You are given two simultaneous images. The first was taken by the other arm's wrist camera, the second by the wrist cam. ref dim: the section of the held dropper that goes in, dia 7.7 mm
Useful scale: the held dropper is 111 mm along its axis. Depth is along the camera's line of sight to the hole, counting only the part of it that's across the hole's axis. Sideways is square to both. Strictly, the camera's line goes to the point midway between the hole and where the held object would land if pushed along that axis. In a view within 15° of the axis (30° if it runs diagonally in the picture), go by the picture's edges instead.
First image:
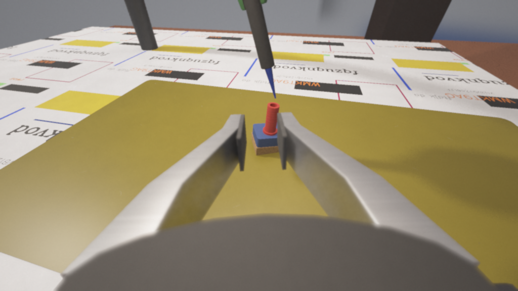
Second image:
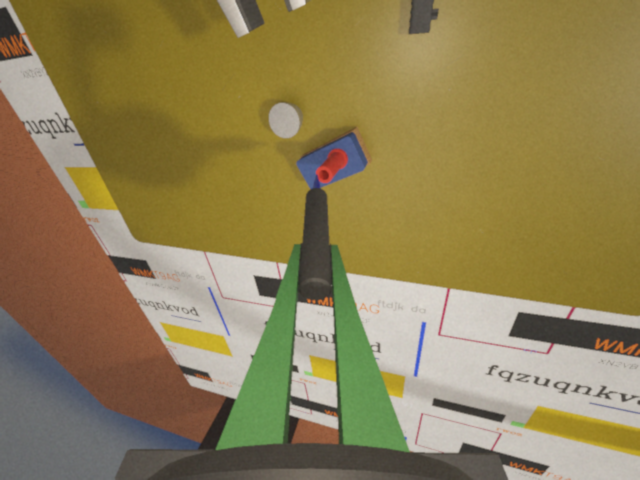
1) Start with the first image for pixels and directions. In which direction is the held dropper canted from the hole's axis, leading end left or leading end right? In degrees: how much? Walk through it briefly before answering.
Leading end at (275, 98)
50 mm back along its center line: (263, 46)
If it were straight, that would be at (282, 46)
The difference has a component of 19.4 px left
At about 1.12 px/mm, that's 19.4 / 1.12 = 17.3 mm
Its tail end leans asin(17.3 / 50) = 20° that way, so its leading end points right
Answer: right, 20°
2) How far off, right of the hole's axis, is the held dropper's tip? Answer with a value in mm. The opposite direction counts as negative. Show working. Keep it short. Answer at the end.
Leading end at (275, 98), hole at (273, 105)
Gap along the axis ≈ 10.4 mm
Pushed straight in, it lands at (274, 107)
Its miss has a component of 0.9 px right
Scale that way ≈ 0.93 px/mm
Offset = 0.9 / 0.93 = 1.0 mm
Answer: 1.0
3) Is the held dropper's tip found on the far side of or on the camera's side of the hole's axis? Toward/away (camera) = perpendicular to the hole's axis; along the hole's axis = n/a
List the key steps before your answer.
The first image: leading end at (275, 98), hole at (273, 105)
The second image: leading end at (316, 175), hole at (324, 174)
Let g be the gap along the axis, d the offset away from the first image's camera, and s the offset to the right in the first image
s ≈ 0.9 mm
In the first image it looks 7.2 mm out along the axis: 0.88 g + 0.47 d = 7.2
In the second image it looks -3.8 mm across the axis (right is positive): 0.75 d - 0.67 s = -3.8
Solving: g = 10.5 mm, d = -4.3 mm
Answer: camera's side
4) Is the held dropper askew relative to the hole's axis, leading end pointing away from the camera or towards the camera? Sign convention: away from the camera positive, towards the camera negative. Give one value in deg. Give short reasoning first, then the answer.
If it were straight, the held dropper would be seen about 64° from end-on
It's seen about 70° from end-on
Its tail end leans 70 - 64 = 6° away from the camera, so its leading end points towards the camera
Answer: -6
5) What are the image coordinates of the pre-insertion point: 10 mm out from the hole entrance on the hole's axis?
(274, 96)
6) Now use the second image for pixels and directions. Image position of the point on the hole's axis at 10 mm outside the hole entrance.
(319, 180)
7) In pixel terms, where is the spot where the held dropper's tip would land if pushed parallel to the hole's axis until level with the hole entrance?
(321, 169)
